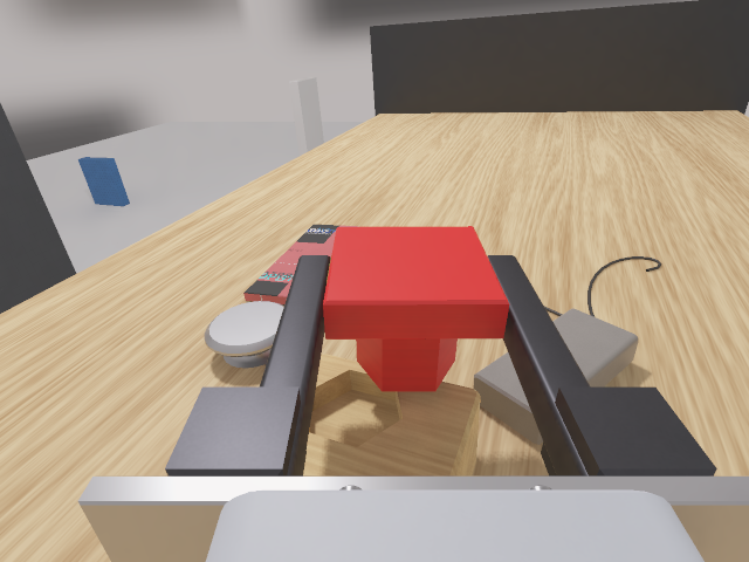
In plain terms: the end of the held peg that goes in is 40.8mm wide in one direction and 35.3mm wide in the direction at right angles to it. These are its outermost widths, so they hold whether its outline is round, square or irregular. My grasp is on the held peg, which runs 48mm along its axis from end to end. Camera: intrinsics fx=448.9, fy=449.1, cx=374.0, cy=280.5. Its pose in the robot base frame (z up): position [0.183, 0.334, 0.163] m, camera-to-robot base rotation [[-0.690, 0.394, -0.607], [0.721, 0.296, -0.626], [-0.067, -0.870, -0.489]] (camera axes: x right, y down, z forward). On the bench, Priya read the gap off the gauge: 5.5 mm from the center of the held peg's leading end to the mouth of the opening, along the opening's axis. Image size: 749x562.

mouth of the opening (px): x=352, y=404
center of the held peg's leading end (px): x=405, y=360
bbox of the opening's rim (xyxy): [305, 370, 401, 445]
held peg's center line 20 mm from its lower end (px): x=407, y=321
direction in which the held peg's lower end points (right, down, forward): [0.01, 0.86, 0.51]
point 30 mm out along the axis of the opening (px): x=345, y=342
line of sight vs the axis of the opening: 46°
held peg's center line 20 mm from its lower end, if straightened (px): x=404, y=320
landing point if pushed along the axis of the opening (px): x=406, y=371
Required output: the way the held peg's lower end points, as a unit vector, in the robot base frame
[0.02, -0.06, -1.00]
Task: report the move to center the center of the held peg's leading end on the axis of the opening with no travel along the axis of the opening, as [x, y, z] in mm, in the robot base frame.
[27.9, -3.5, 0.0]
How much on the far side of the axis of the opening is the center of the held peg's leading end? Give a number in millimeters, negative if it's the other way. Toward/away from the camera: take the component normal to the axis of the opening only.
17
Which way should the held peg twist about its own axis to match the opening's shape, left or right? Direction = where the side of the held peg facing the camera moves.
left
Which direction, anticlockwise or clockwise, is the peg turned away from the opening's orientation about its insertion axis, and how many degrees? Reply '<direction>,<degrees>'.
anticlockwise,24
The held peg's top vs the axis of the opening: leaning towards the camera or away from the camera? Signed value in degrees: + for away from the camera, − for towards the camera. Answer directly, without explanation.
-2
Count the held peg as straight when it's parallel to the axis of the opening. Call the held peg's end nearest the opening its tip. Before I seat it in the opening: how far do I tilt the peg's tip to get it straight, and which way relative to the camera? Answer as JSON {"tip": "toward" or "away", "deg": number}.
{"tip": "toward", "deg": 2}
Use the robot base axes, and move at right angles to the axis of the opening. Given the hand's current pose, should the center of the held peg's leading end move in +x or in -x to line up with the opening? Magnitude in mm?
28 mm +x
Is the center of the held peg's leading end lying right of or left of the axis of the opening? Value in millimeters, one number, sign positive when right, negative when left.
23
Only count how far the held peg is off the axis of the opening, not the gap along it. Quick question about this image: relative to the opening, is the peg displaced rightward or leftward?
It's displaced rightward.
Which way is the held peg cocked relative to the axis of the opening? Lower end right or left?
left
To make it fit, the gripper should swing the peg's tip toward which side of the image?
Right
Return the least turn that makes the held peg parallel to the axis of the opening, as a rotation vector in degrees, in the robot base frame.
[4, 1, 0]
